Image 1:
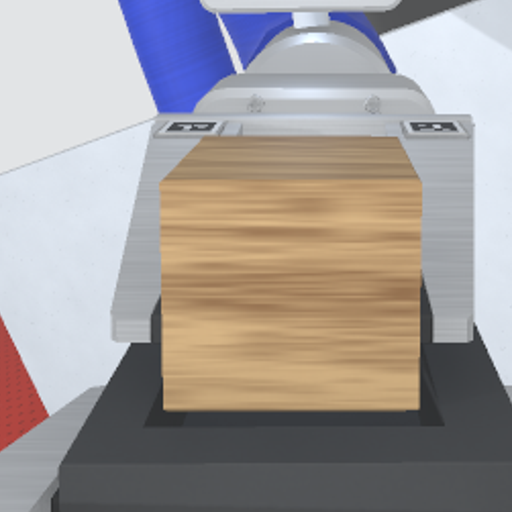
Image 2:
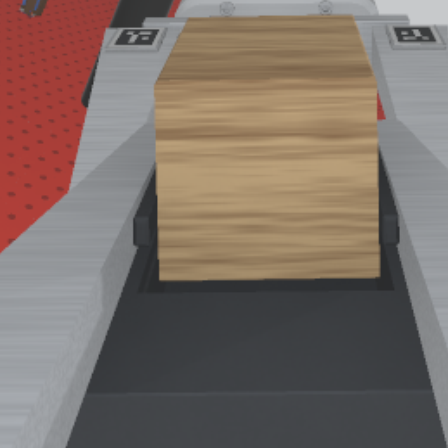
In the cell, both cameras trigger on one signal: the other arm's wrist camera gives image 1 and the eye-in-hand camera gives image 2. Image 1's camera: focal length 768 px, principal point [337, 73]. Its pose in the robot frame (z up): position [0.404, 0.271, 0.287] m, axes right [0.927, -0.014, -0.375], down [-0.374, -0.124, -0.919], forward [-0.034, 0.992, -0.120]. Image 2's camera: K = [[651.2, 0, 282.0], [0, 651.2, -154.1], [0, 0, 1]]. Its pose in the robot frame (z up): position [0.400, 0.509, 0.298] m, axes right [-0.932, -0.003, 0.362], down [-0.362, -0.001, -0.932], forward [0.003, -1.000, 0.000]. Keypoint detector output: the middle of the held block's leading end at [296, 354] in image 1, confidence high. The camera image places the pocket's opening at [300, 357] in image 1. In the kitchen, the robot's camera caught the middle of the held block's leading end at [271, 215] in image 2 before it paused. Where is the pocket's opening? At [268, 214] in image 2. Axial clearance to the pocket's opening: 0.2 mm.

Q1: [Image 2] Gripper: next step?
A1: It's lined up and straight, so guide it straight in.

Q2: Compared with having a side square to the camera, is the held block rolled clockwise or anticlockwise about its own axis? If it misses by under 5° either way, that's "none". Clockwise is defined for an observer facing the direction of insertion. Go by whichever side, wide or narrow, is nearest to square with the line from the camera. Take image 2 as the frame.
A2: none
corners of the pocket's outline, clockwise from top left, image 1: [195, 308], [412, 307], [445, 425], [142, 427]
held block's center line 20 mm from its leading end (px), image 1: [296, 232]
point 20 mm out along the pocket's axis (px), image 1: [299, 235]
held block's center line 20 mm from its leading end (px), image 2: [269, 109]
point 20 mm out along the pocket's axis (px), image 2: [267, 109]
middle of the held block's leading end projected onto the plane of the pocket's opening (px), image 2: [271, 216]
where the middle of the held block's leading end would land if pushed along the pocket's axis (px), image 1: [296, 355]
